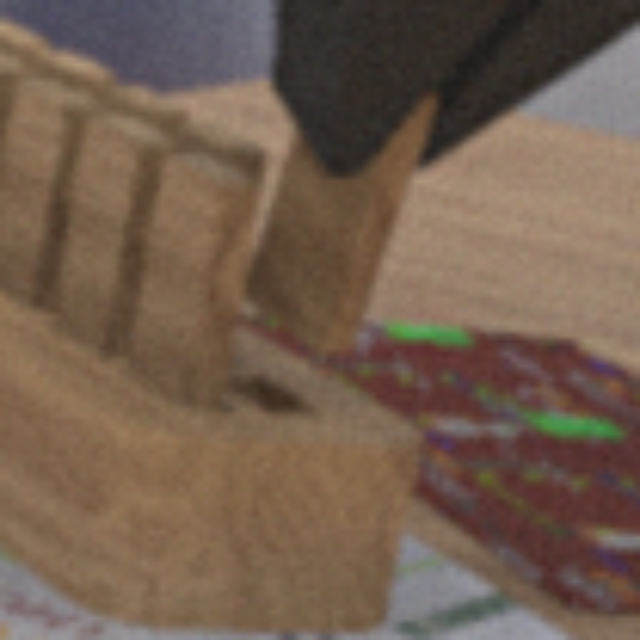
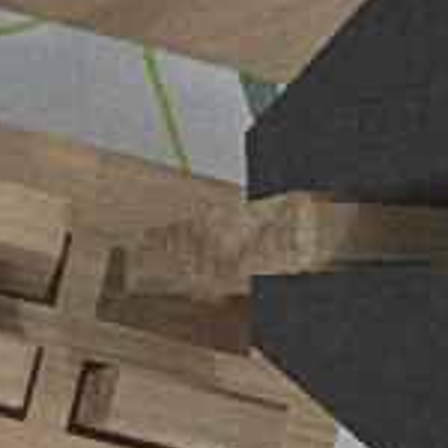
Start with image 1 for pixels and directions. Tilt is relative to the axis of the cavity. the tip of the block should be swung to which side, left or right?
right

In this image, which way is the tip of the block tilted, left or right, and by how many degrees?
Left, 7.3 degrees

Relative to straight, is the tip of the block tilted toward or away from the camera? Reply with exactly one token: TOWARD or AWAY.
AWAY

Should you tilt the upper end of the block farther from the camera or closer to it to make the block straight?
farther

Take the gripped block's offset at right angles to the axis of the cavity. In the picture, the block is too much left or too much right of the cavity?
Too much right

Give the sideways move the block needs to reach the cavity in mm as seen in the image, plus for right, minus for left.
-2 mm

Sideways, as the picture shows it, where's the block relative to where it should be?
Too far right

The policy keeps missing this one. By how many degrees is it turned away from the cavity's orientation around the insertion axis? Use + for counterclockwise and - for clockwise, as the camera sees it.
15.6°

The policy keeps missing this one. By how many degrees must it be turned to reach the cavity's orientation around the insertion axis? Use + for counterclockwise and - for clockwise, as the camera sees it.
-15.6°

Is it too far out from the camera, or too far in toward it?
Too far out from the camera, 2 mm.

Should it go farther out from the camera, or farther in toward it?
Farther in toward the camera, 2 mm.

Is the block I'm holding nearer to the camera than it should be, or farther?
It's farther than it should be.
